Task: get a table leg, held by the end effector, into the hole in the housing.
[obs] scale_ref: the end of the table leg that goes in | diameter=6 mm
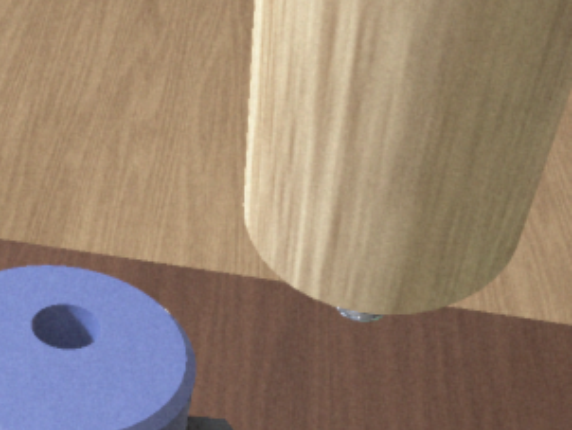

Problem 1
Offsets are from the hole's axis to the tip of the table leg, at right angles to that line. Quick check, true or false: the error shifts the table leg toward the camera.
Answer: False
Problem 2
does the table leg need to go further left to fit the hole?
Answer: yes
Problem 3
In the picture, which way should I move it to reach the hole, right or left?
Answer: left
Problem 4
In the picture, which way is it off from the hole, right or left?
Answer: right
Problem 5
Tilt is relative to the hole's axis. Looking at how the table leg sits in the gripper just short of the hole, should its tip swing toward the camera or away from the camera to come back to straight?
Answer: Its tip should swing 16° toward the camera.
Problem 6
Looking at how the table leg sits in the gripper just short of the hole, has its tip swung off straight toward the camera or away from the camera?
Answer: Its tip has swung 16° away from the camera.
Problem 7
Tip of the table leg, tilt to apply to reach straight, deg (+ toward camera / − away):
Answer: 16°
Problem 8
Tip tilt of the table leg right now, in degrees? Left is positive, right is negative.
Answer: -6°
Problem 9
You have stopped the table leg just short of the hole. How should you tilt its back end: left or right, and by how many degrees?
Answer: Right, 6°
